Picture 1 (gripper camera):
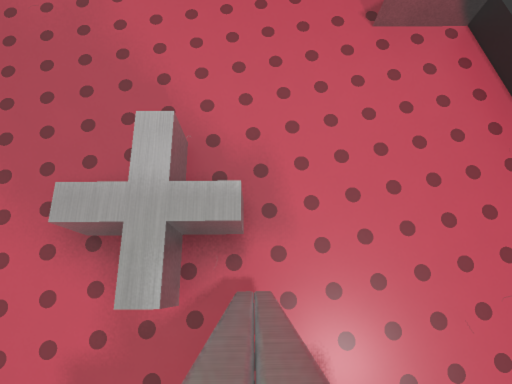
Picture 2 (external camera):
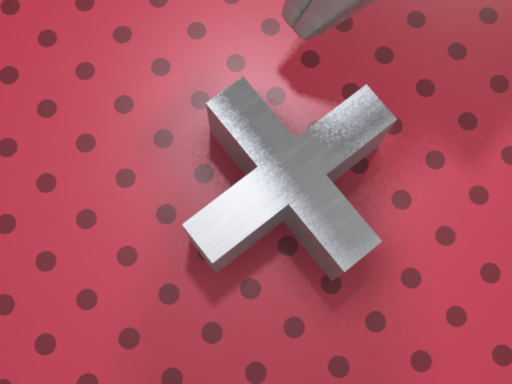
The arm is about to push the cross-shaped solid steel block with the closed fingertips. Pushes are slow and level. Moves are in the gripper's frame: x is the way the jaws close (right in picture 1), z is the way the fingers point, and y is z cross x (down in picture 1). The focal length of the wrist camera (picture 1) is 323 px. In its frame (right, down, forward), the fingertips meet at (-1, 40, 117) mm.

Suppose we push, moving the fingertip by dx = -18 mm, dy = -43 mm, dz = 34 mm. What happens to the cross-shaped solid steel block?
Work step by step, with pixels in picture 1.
The push goes from (253, 301) to (209, 162).
In picture 1, it goes mostly up.
The center of mass is at (157, 210). Projected to the push's height, it's at (151, 205).
The push's line passes right of the center of mass.
Pushing up, right of the center of mass, turns it counterclockwise.
Answer: It slides, and turns counterclockwise by about 40° (seen from above).

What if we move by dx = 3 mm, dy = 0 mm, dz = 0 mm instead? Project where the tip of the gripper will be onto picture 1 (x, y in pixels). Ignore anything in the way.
(261, 300)

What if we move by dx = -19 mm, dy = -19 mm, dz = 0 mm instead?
(199, 257)

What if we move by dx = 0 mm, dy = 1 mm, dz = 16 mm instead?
(253, 277)

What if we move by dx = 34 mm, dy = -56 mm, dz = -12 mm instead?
(379, 161)
